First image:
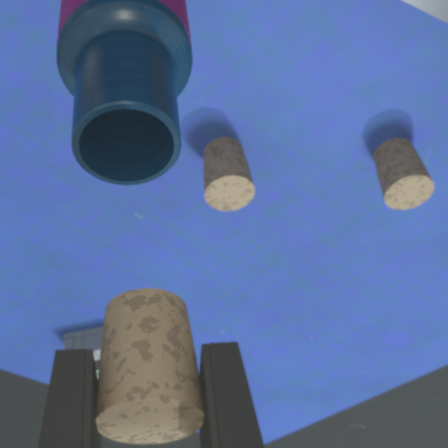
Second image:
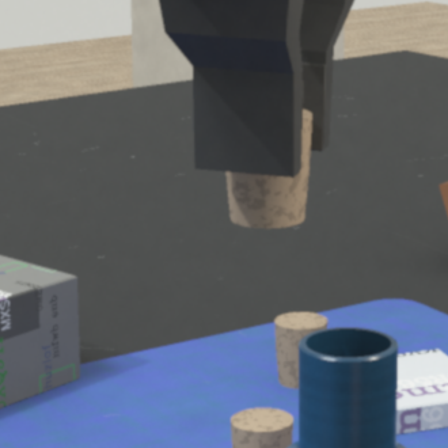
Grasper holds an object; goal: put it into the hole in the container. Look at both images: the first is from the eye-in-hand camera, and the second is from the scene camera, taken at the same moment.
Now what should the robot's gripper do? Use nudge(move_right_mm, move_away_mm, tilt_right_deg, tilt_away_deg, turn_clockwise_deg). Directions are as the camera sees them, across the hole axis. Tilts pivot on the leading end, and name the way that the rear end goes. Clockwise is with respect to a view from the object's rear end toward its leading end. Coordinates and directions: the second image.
nudge(17.3, -1.7, 0, 0, 0)
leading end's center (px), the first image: (146, 312)
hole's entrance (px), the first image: (126, 147)
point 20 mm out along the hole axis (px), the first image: (128, 224)
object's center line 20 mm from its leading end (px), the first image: (149, 410)
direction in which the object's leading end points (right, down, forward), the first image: [-0.07, -0.79, 0.61]
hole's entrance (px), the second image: (348, 342)
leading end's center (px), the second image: (267, 218)
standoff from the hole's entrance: 27.0 mm
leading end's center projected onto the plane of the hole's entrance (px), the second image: (267, 340)
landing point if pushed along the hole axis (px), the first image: (142, 207)

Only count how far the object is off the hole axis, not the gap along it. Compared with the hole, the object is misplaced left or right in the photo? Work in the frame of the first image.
Right
